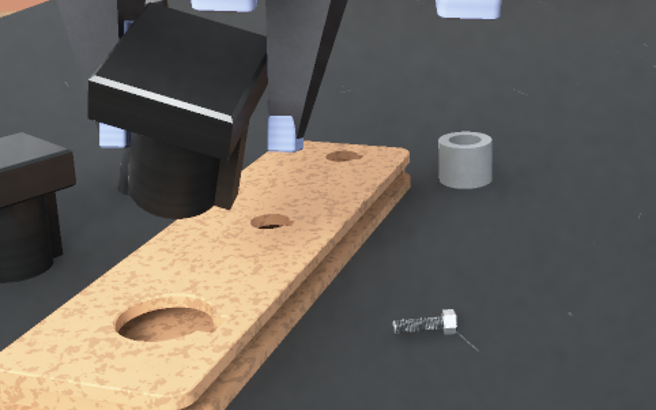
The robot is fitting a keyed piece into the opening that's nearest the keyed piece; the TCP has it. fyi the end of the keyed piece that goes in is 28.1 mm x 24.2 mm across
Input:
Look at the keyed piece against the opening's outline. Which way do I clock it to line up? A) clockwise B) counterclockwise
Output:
A
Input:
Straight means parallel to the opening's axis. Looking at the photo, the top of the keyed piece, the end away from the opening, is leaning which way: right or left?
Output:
right
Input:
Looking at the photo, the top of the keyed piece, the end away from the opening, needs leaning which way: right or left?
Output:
left
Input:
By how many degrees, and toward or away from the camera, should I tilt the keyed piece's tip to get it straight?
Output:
26 degrees, toward the camera.
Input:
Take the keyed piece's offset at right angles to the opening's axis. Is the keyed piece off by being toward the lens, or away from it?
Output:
Toward the lens, 12.8 mm.
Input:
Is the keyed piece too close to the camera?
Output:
Yes.
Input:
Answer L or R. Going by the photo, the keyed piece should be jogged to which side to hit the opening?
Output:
L
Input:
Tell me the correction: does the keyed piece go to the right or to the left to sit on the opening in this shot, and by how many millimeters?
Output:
To the left, 6.3 millimeters
